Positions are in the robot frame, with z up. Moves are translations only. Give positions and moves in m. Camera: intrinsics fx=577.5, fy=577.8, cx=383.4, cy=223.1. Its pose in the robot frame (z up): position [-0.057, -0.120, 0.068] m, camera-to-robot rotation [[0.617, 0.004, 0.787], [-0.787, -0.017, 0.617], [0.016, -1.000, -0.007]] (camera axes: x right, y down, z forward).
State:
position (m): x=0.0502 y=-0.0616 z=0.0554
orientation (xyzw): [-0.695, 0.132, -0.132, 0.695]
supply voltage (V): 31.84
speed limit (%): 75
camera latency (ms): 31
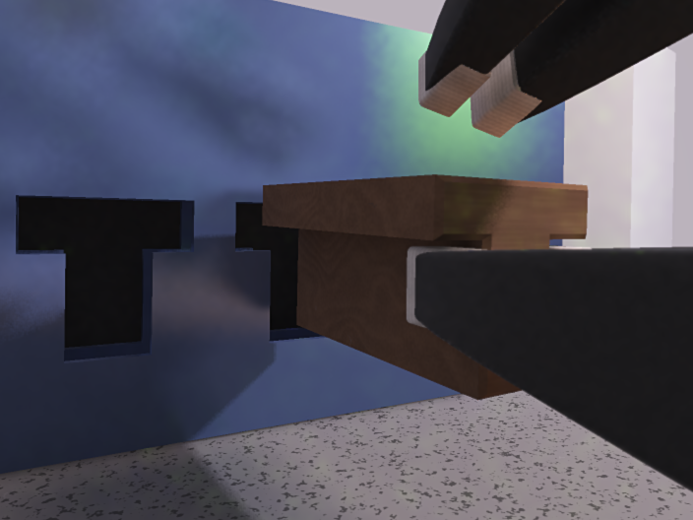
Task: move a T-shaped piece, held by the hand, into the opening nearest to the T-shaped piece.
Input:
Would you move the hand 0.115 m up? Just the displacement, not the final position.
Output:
x=0.0000 y=0.0000 z=0.1150

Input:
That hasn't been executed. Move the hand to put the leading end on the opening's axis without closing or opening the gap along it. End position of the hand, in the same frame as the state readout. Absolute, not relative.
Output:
x=0.0497 y=-0.0614 z=0.0489
